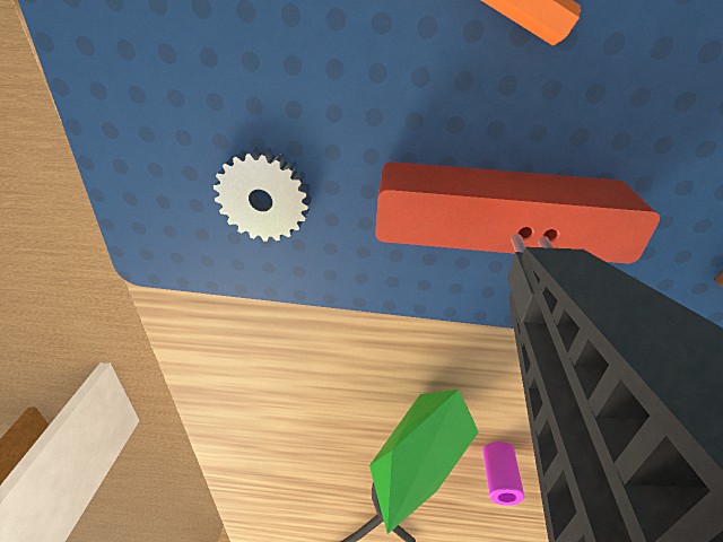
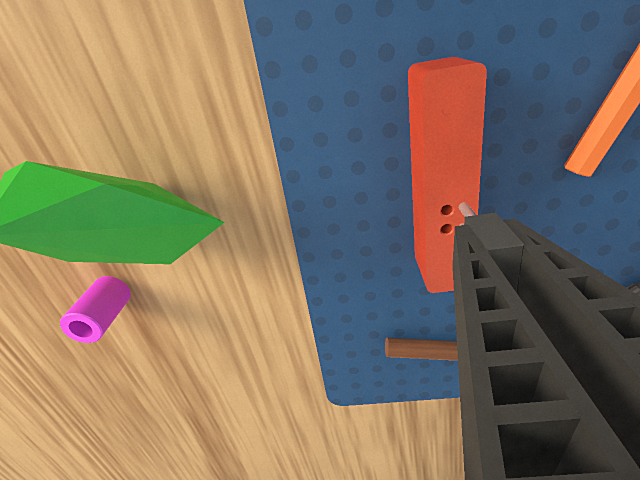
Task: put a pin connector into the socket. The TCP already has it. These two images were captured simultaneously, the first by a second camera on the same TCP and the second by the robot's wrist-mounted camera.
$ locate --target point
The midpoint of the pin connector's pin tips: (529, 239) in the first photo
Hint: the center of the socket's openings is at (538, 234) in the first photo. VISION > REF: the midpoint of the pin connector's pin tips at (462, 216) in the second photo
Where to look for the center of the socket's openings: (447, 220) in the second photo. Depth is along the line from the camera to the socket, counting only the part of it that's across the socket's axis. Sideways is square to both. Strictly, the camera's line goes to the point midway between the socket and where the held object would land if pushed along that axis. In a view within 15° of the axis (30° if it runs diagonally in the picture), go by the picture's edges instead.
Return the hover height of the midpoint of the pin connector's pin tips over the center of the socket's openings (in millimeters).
9 mm
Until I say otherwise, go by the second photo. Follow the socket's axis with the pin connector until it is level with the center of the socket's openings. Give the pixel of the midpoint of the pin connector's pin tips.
(455, 205)
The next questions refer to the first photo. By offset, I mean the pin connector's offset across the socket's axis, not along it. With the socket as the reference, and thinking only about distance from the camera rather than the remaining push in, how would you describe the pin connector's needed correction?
Further from the camera
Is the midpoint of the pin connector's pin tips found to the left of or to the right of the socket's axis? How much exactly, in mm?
left, 3 mm
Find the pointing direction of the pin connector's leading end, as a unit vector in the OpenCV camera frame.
[0.09, -0.57, 0.81]
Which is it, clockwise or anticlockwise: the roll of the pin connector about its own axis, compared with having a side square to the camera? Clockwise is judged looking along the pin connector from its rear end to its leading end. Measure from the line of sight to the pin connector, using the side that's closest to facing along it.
clockwise
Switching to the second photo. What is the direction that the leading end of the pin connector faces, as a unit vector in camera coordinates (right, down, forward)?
[0.01, -0.51, 0.86]
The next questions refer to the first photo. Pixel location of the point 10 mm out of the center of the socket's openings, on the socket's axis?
(546, 251)
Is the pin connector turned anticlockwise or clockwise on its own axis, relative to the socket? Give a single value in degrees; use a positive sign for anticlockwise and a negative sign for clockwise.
0
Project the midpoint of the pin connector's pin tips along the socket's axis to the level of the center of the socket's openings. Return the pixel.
(523, 225)
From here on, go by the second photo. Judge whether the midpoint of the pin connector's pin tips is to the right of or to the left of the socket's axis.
right
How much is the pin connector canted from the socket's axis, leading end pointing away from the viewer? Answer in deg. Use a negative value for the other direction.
0
